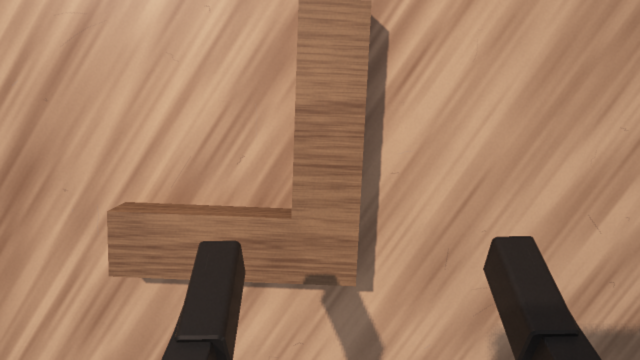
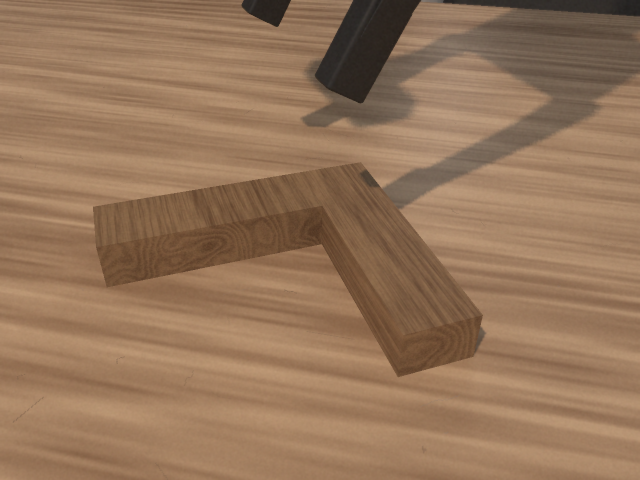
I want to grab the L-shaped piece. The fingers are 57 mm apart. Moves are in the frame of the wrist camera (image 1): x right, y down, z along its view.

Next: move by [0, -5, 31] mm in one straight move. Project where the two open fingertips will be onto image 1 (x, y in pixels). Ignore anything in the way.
[260, 224] and [450, 221]

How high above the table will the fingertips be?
29 mm

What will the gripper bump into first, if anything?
Nothing

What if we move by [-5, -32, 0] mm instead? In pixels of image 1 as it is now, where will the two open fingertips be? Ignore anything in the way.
[223, 119] and [466, 115]

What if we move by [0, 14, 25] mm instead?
[257, 293] and [456, 290]
